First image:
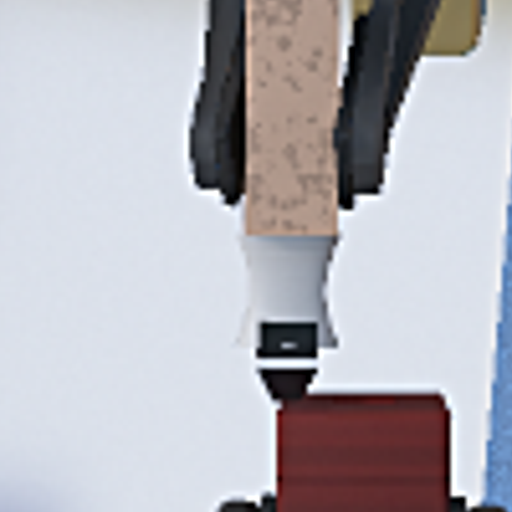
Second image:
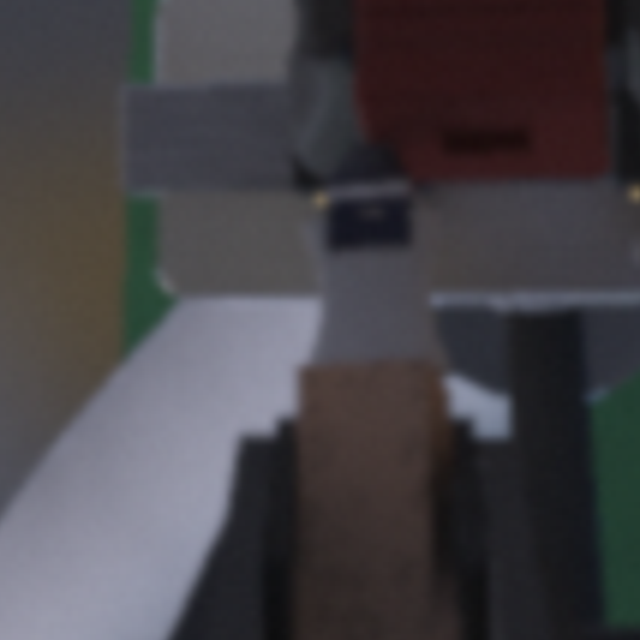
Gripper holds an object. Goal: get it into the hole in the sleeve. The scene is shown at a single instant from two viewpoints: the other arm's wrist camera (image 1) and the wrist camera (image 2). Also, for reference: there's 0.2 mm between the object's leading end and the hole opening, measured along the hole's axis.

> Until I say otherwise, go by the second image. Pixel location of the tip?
(374, 148)
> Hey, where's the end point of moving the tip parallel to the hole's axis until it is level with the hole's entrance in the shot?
(374, 146)
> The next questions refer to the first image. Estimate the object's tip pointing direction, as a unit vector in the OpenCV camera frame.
[-0.02, 0.99, 0.10]
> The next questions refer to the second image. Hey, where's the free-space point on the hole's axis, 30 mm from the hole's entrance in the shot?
(487, 514)
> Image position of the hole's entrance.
(484, 141)
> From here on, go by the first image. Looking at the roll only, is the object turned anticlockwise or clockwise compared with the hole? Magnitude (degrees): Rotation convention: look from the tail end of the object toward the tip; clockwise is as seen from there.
Unclear from this view: somewhere between 4 degrees clockwise and 37 degrees anticlockwise. A closer look or another angle would help.
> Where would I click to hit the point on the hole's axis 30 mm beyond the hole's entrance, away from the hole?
(364, 138)
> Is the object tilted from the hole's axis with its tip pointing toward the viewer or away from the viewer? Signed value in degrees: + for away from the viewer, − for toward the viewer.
2
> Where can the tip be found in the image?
(285, 399)
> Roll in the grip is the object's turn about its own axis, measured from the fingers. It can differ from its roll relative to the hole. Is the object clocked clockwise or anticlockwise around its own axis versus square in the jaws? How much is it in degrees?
Unclear from this view: somewhere between 0 degrees and 40 degrees anticlockwise. A closer look or another angle would help.
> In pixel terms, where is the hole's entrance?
(363, 401)
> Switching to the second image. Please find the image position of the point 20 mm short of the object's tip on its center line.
(375, 390)
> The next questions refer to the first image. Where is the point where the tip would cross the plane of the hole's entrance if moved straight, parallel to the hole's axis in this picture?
(285, 401)
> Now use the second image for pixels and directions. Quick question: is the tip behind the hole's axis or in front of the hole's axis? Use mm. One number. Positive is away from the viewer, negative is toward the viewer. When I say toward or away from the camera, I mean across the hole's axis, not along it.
1
